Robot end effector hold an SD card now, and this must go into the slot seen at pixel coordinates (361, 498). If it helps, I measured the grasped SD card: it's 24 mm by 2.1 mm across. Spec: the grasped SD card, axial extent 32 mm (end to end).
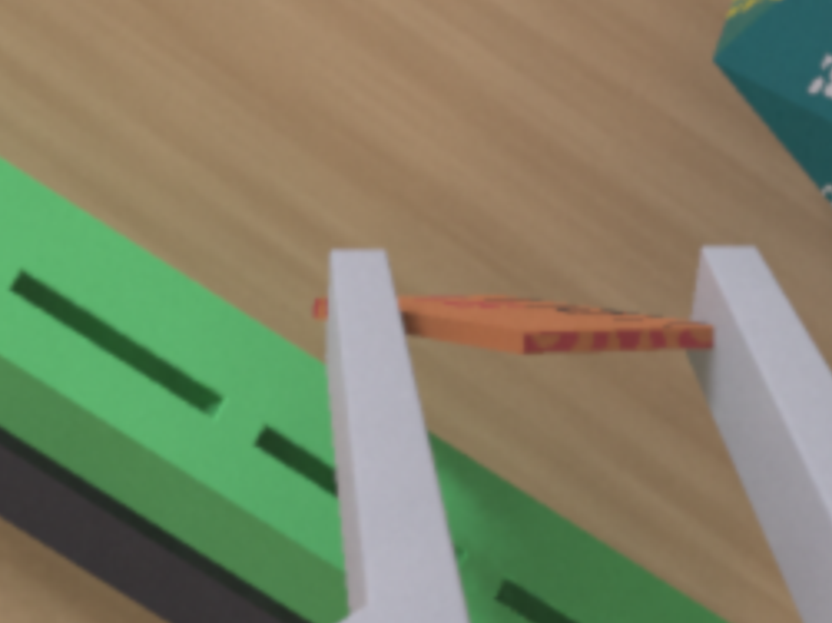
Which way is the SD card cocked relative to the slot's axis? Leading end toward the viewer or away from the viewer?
toward
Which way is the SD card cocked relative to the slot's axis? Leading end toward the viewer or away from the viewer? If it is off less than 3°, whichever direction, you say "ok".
toward
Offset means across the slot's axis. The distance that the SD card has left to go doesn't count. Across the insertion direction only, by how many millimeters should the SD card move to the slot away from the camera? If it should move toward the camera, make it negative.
-11 mm
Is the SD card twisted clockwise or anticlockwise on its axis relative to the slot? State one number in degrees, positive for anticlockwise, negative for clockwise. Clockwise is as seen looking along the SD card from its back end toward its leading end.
33.9
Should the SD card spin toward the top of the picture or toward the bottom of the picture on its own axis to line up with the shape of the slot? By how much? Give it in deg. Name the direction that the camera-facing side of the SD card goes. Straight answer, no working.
33.9° up
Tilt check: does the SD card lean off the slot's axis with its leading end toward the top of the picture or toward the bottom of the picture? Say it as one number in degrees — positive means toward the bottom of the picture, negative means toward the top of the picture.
-18.9
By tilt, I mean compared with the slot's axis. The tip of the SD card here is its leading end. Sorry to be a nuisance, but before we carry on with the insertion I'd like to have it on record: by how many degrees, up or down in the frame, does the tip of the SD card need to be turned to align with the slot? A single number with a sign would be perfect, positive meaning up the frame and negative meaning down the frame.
-18.9°
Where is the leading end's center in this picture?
[409, 306]
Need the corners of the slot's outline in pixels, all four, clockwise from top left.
[266, 424], [466, 551], [455, 572], [255, 445]
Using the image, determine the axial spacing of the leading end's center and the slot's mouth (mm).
4
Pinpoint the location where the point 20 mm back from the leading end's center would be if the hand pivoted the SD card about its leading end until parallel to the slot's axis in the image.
[487, 269]
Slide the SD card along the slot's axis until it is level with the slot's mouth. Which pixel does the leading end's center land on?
[394, 313]
